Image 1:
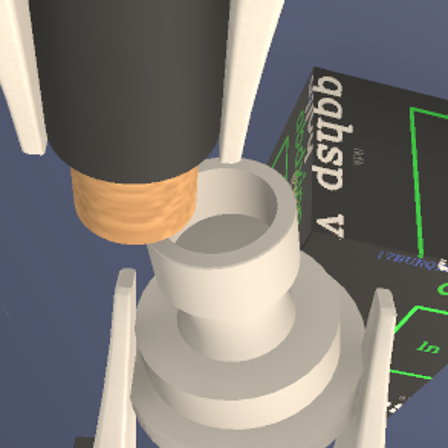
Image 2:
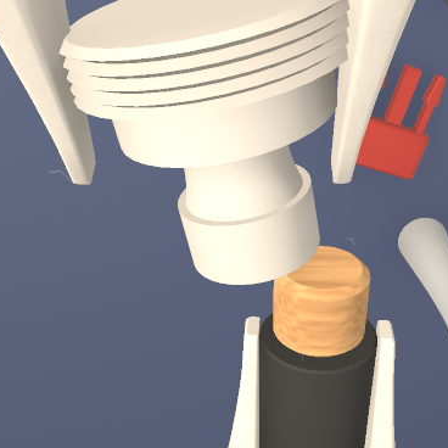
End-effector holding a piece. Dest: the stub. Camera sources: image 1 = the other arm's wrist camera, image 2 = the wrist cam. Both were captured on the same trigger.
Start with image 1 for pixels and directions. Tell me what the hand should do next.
Swing the piece's tail end 10° left, pivoting on its leading end. Move the piece 15.7 mm left and 2.7 mm to the near side. Then push it straight on.
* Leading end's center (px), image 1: (217, 209)
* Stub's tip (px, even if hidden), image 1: (135, 206)
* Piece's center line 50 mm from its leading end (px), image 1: (243, 356)
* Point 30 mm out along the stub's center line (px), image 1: (138, 302)
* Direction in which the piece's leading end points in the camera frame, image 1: [-0.14, -0.62, -0.77]
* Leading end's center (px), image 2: (256, 247)
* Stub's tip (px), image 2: (322, 266)
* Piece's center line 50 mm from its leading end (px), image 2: (209, 33)
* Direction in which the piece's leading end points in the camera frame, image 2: [0.19, 0.81, 0.56]
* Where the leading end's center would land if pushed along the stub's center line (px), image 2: (256, 258)
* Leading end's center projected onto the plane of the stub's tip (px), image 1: (218, 198)
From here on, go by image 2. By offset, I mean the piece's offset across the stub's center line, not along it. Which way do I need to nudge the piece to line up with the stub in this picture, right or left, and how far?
Right, 15.7 mm
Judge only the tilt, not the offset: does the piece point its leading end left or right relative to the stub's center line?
Right
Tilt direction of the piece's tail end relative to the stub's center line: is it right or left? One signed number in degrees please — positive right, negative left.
-10
